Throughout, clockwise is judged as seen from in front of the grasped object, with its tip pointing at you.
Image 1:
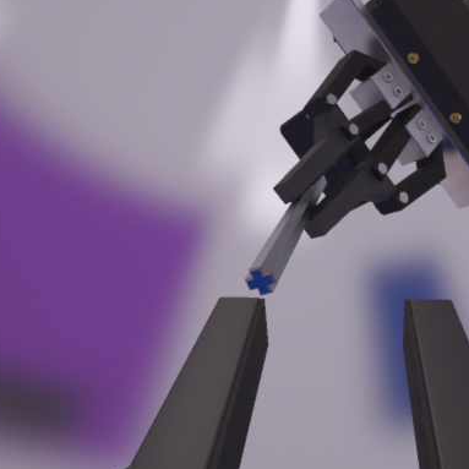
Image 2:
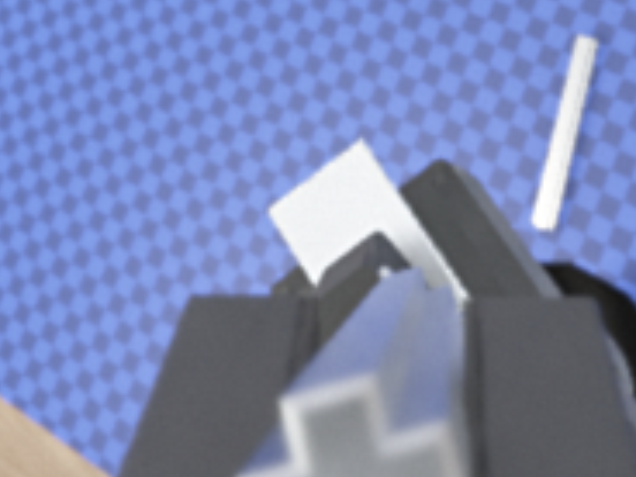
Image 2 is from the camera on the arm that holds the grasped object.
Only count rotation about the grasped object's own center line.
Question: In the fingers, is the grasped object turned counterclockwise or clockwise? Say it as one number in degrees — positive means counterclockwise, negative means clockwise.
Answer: -15
